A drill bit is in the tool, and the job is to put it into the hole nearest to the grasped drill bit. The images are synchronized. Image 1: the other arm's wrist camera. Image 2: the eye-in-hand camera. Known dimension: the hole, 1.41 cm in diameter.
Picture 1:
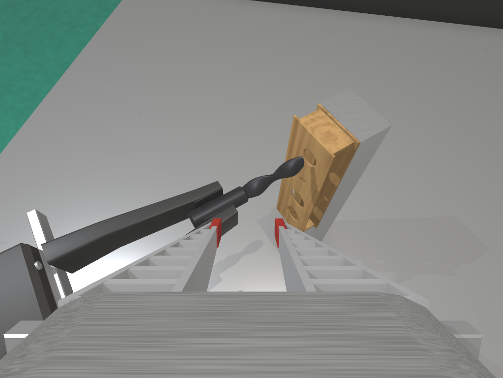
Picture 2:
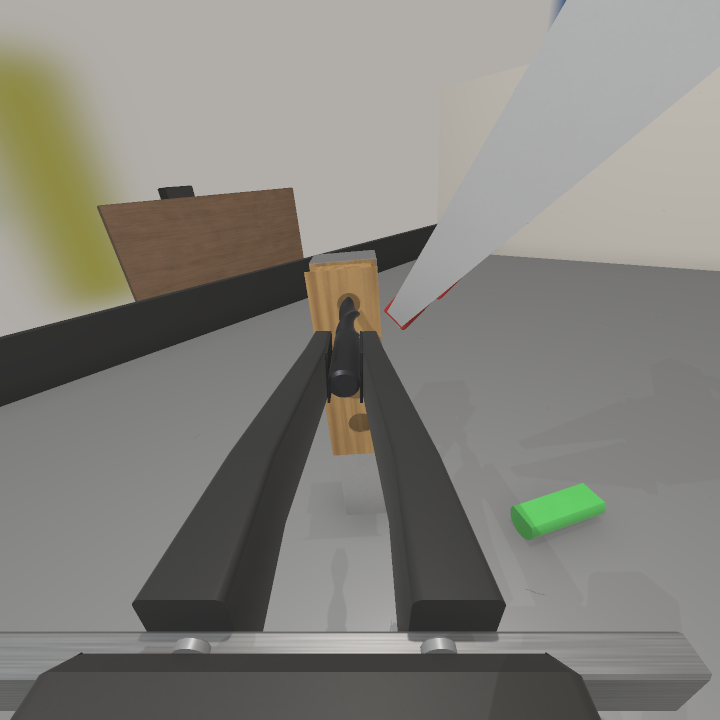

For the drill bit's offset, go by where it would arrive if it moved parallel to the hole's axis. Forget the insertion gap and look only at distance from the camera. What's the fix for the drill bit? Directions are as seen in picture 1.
Move it away from the camera.
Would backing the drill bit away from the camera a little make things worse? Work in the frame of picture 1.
No
